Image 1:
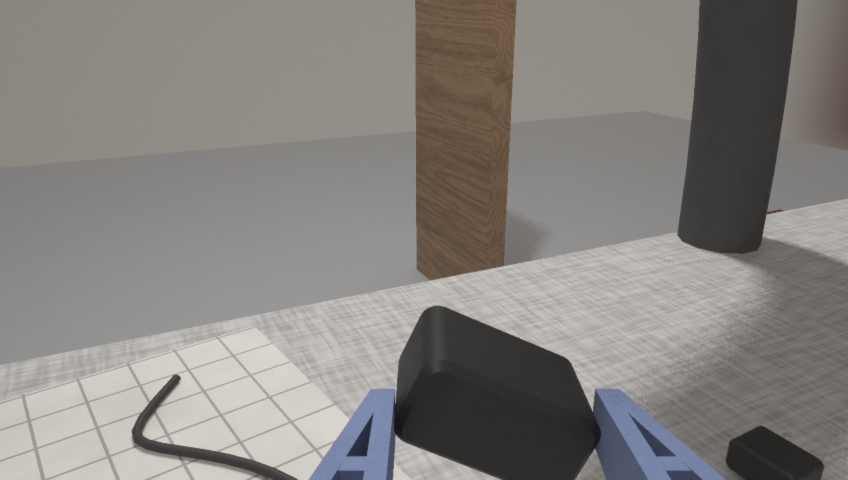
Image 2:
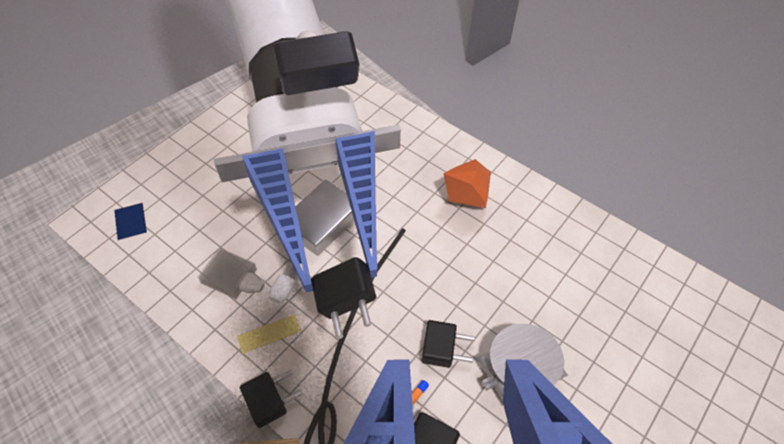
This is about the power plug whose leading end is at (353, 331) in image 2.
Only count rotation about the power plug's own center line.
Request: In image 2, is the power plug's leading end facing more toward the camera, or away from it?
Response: Toward

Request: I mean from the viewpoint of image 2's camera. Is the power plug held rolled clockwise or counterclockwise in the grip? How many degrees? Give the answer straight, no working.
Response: Counterclockwise, 24 deg

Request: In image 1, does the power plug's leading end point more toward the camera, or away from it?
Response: Away
